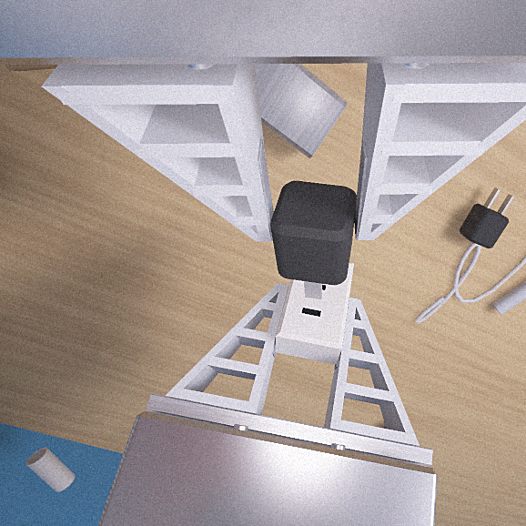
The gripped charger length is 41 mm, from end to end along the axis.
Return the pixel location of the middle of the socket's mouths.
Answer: (314, 298)

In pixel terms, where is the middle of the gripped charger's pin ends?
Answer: (316, 283)

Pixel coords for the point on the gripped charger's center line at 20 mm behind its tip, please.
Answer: (315, 250)

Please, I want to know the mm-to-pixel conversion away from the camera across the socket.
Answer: 2.1

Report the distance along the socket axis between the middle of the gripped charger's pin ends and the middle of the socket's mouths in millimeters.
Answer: 10 mm

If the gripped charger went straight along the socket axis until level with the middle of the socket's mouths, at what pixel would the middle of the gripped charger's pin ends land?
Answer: (313, 297)

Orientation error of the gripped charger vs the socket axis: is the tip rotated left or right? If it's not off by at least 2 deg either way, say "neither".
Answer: right

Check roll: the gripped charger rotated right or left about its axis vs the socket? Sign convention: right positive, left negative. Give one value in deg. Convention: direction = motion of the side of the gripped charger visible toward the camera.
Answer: 0.0

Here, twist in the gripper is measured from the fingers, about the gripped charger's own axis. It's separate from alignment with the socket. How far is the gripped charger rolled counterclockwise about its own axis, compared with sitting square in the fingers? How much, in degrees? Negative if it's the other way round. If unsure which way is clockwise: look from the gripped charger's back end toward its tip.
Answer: -10.3

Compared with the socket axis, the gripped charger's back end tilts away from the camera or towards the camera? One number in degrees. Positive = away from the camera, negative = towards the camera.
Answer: -1.1
